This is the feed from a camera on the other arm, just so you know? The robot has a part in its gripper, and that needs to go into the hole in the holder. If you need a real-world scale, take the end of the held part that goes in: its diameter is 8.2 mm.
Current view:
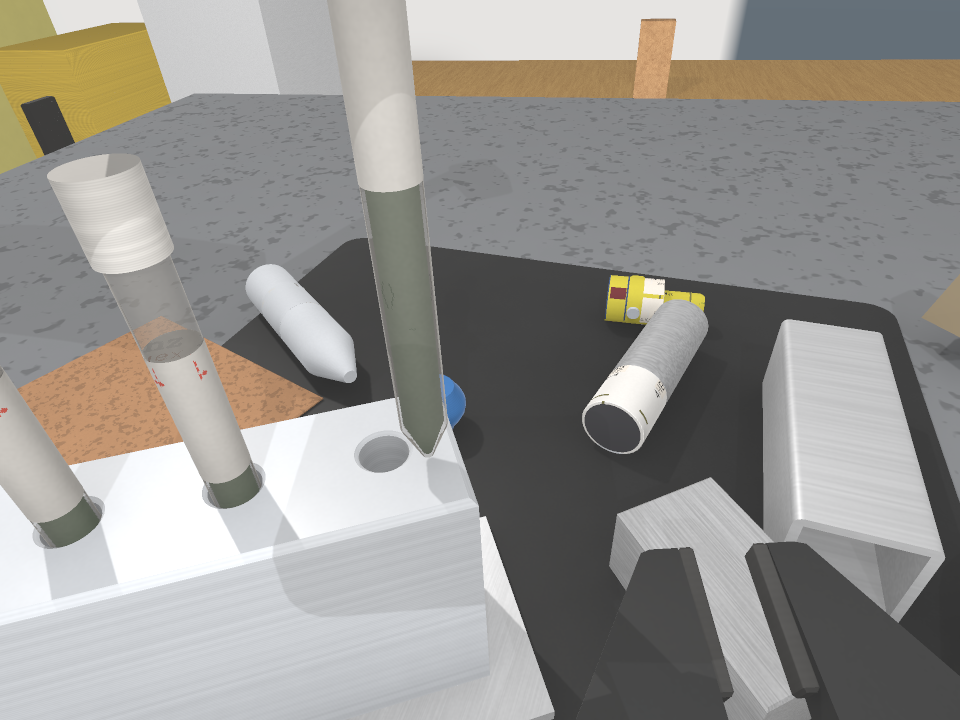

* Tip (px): (428, 453)
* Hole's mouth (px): (383, 450)
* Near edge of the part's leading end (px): (428, 457)
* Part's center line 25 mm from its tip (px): (412, 339)
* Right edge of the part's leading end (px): (433, 452)
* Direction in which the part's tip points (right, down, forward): [0.04, 0.80, 0.60]
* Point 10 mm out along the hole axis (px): (375, 410)
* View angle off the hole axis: 45 deg
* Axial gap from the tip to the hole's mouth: 1 mm
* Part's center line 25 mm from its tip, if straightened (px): (412, 339)
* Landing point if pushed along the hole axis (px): (428, 458)
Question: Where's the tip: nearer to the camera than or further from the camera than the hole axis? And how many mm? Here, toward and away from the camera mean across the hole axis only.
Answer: 4 mm nearer
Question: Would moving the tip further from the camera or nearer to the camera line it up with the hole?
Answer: Further
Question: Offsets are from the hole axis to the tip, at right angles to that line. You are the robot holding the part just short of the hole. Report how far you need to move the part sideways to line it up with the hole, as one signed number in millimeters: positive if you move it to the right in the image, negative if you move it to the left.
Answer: -8 mm
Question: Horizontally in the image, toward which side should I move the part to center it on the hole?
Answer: The left.
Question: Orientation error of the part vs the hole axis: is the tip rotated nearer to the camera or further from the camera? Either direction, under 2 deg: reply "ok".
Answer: ok
